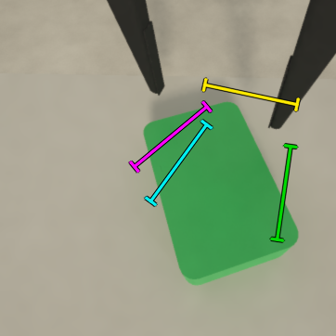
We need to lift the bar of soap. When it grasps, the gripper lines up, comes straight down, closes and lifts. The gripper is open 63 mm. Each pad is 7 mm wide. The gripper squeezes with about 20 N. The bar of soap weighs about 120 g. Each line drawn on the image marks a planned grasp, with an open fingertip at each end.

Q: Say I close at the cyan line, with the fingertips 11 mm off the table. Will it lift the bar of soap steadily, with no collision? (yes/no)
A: no
